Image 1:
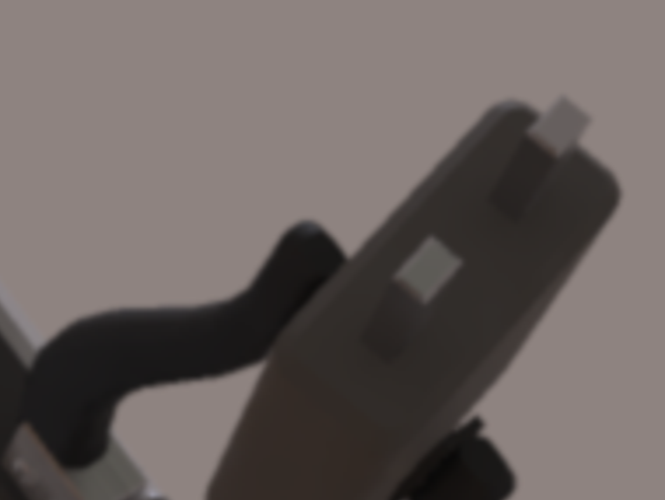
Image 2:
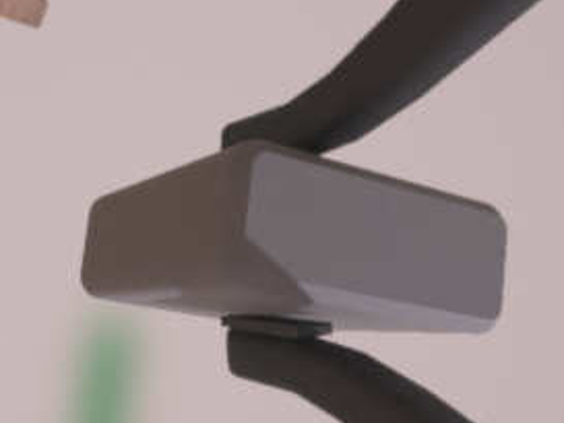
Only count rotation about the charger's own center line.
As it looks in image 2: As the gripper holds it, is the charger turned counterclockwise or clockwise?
Clockwise

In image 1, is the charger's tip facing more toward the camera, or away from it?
Toward
